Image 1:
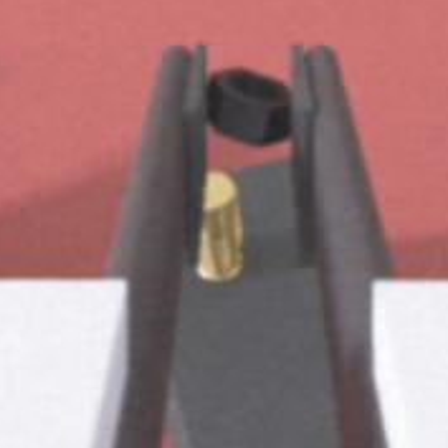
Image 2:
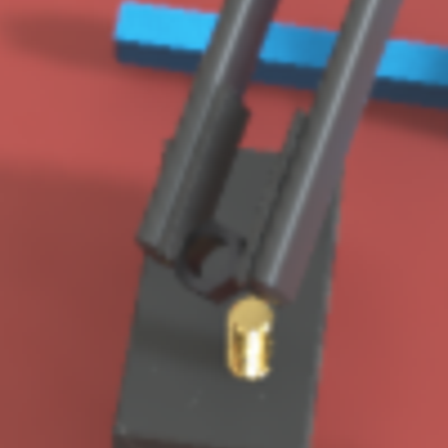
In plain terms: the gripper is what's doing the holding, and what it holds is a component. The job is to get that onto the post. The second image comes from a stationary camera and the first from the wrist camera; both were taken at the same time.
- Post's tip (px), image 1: (211, 190)
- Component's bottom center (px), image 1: (243, 127)
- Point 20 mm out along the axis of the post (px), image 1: (198, 65)
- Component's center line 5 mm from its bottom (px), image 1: (254, 87)
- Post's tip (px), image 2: (251, 314)
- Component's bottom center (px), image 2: (222, 269)
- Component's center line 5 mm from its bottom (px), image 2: (208, 256)
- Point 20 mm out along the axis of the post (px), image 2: (256, 234)
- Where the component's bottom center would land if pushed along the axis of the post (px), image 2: (221, 307)
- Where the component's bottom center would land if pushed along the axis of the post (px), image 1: (248, 184)
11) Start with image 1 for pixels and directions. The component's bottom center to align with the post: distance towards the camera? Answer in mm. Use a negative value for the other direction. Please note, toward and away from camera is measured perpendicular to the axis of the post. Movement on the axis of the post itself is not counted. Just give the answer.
0
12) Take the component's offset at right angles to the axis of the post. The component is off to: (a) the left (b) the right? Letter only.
b
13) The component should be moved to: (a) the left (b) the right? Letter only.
a
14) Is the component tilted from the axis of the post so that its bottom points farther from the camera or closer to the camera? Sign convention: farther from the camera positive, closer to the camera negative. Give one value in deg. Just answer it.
-20
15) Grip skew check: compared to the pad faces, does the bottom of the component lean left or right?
Left
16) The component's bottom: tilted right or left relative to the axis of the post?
Left
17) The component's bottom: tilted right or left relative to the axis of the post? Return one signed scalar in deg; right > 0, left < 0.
-20
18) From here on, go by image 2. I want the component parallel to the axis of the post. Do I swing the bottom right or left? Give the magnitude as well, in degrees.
Left, 25°
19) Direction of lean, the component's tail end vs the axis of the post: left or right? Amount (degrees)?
Left, 25°
